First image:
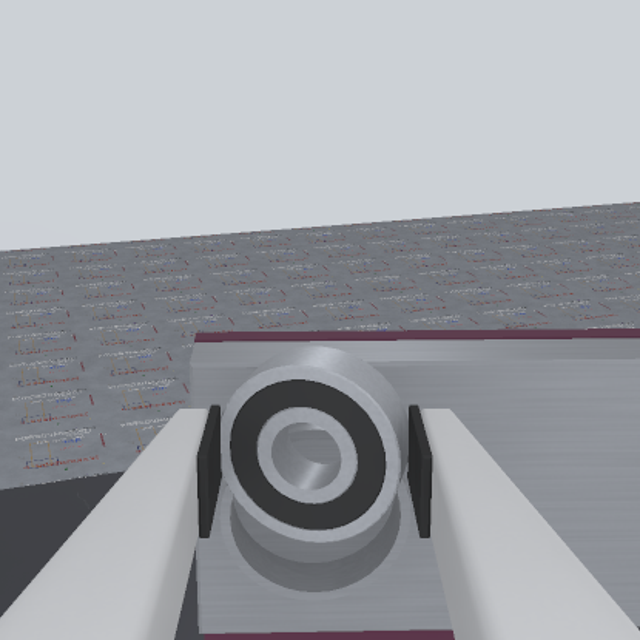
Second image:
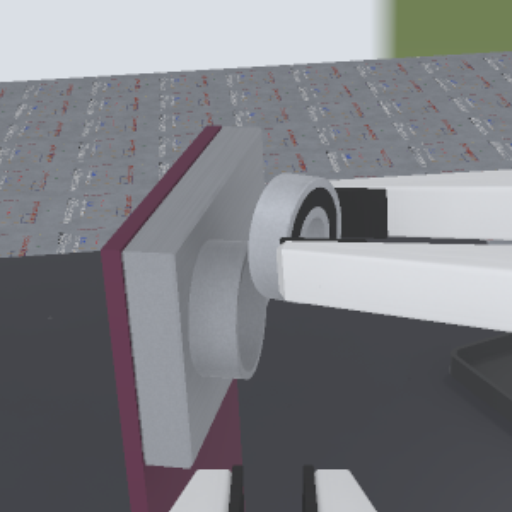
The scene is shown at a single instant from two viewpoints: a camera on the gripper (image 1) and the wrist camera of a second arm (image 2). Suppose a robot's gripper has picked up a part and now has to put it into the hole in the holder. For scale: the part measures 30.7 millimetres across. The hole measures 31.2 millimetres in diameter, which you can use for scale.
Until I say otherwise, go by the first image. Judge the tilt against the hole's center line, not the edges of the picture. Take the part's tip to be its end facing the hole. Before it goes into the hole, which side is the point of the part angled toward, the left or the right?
It's angled toward the right.
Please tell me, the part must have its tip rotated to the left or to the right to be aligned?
To the left.
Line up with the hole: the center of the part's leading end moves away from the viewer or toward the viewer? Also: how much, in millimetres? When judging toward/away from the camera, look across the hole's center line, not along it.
away, 20.4 mm
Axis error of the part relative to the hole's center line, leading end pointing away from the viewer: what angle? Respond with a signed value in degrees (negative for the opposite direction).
2
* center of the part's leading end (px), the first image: (321, 432)
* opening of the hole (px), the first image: (315, 517)
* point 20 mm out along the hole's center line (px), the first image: (319, 581)
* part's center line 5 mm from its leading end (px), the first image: (313, 444)
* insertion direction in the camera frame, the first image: [-0.03, -0.25, 0.97]
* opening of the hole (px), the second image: (252, 310)
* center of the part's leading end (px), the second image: (279, 235)
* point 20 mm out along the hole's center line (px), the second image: (330, 315)
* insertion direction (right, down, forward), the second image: [-0.98, -0.05, 0.20]
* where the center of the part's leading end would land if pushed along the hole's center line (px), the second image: (249, 234)
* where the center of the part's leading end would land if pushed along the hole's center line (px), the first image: (319, 413)
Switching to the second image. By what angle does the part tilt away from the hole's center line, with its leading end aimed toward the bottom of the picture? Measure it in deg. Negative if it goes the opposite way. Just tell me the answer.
-6
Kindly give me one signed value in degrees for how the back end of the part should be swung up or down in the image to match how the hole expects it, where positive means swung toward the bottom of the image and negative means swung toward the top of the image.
-6°
